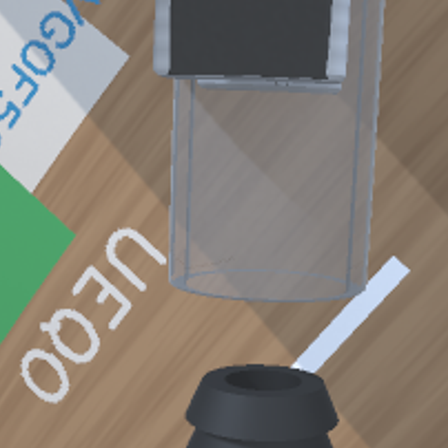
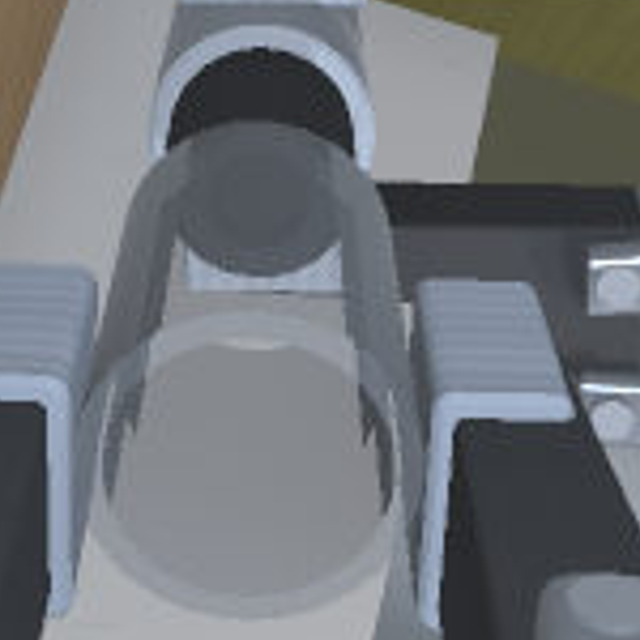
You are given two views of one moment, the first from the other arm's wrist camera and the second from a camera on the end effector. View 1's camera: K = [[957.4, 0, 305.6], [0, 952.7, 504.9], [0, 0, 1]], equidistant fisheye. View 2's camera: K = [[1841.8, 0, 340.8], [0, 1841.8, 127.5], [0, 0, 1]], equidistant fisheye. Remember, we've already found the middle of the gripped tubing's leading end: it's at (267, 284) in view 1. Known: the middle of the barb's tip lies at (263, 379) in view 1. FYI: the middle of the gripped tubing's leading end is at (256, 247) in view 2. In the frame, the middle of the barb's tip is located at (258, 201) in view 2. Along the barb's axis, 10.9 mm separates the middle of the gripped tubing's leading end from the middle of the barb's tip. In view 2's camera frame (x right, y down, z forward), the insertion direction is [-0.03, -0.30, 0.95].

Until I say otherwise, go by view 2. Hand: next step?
It's lined up and straight, so slide it straight on.
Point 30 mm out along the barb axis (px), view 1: (275, 109)
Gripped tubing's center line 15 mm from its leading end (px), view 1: (273, 147)
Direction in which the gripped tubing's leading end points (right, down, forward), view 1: [-0.05, 0.92, 0.39]
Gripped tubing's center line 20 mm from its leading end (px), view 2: (252, 352)
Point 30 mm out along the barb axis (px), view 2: (253, 347)
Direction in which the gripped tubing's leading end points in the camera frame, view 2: [-0.03, -0.30, 0.95]
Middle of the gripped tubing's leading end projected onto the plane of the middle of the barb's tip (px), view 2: (258, 201)
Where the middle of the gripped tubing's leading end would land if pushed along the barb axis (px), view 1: (263, 379)
